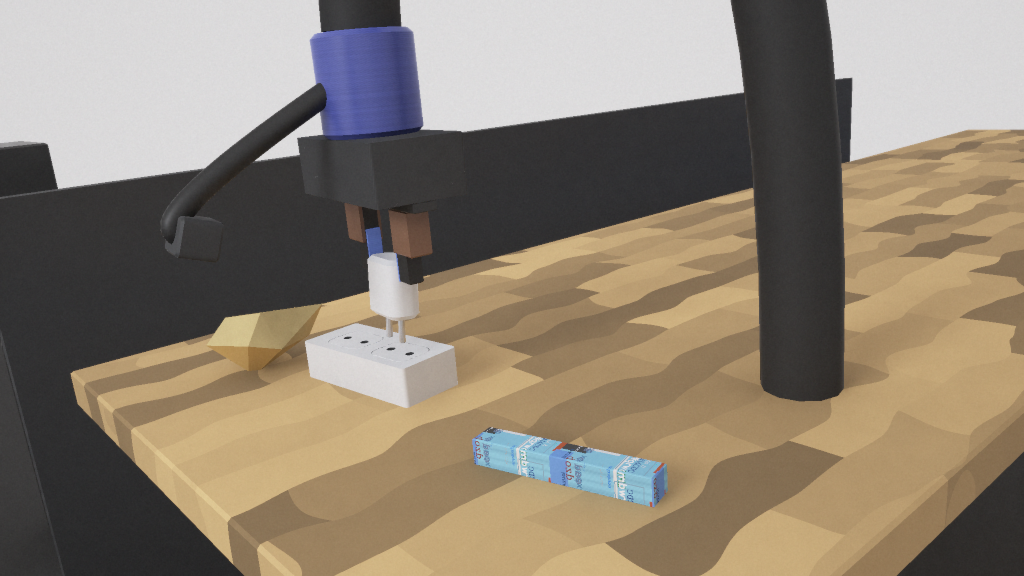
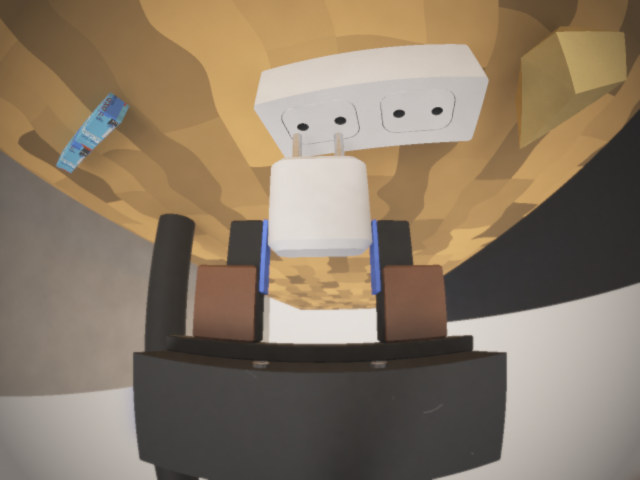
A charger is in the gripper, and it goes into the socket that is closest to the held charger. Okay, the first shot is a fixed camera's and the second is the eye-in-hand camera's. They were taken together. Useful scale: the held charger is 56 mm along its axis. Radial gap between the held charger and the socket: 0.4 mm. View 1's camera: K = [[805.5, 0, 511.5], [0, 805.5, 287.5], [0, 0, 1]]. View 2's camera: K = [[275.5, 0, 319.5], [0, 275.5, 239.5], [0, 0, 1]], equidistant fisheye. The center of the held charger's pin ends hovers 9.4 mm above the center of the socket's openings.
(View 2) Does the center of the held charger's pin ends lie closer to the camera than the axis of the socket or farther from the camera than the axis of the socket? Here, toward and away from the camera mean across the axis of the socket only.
Closer
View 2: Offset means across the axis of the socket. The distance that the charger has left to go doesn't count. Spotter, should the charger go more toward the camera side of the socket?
No
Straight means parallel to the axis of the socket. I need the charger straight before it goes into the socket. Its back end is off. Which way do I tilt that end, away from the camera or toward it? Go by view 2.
Toward the camera.
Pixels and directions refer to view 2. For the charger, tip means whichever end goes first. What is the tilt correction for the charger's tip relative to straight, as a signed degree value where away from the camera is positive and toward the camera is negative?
+5°
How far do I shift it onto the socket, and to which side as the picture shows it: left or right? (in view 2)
1.7 mm to the right
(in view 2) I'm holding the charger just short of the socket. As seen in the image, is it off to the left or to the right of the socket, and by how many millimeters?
To the left, 1.7 mm
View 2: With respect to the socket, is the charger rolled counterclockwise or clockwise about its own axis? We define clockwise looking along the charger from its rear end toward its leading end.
Clockwise
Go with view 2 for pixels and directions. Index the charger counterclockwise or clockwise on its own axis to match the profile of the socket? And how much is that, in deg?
Counterclockwise, 14°
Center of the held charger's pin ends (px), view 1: (396, 339)
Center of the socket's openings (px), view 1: (400, 351)
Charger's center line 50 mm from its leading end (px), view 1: (392, 265)
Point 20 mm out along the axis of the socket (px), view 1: (396, 322)
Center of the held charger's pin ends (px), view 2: (317, 134)
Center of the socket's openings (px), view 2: (321, 123)
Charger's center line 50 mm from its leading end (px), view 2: (320, 238)
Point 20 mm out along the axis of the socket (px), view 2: (321, 155)
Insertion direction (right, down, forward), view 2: [0.00, -0.95, 0.32]
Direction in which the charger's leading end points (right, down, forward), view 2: [-0.02, -0.97, 0.24]
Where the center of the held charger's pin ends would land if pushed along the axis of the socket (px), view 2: (317, 120)
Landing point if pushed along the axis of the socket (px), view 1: (397, 352)
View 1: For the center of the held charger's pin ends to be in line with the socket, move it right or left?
Right
